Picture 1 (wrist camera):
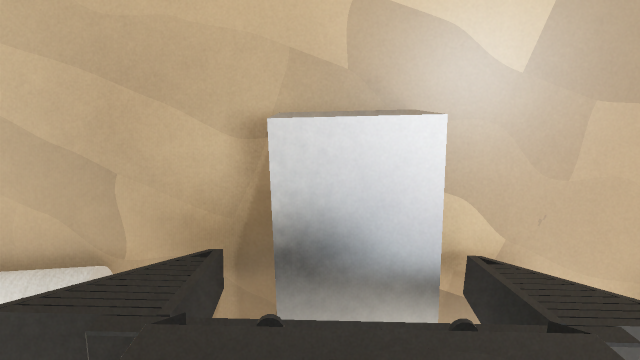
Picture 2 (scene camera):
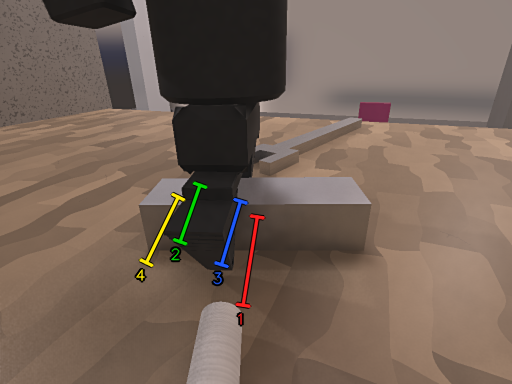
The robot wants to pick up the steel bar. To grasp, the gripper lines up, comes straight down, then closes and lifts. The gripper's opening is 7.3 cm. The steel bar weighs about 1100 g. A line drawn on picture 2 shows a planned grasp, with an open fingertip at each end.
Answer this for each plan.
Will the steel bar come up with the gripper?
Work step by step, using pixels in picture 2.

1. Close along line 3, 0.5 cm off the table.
Open fingertips: (221, 264) and (240, 201)
Way in: clear.
The fingers overlap it by 2.5 cm from their tips.
Width at the pads: 3.9 cm
Once gripped, the pads press on it head-on.
Weight: about 1100 g
Center of mass: (255, 211), 1.4 cm horizontally from the middle of where it's gripped
The pads can hold that.
Answer: Yes
